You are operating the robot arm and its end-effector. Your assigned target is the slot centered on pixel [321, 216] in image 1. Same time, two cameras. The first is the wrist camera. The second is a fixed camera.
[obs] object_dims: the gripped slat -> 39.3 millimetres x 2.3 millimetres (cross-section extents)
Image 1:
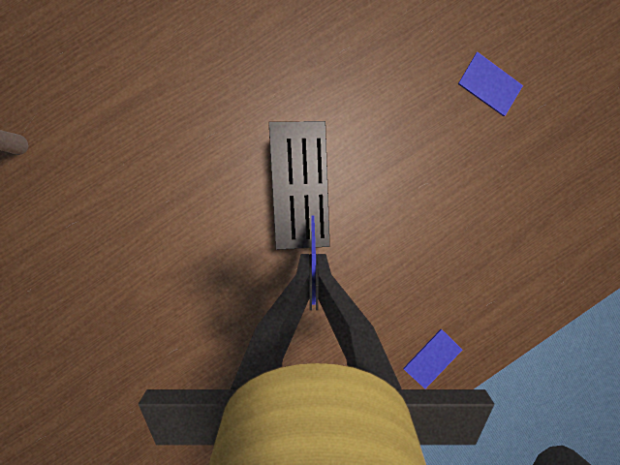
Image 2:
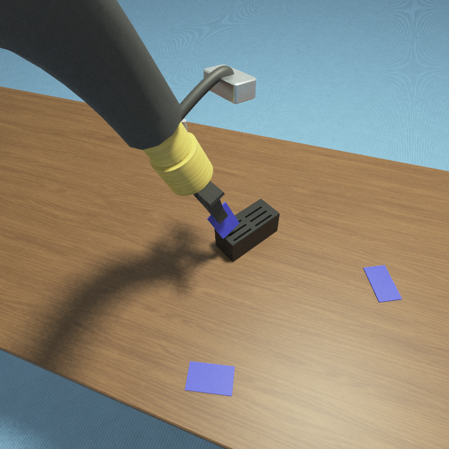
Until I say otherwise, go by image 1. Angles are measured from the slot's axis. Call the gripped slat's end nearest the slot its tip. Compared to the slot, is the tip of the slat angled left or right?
Right.
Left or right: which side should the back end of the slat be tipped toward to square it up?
Right
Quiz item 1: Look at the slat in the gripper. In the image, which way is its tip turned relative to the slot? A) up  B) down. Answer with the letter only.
A
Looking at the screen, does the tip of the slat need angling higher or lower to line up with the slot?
Lower
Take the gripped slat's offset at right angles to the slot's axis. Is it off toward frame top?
No
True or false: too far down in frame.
True
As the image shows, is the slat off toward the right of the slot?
No
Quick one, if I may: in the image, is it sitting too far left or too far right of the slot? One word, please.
left
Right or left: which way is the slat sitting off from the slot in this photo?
left
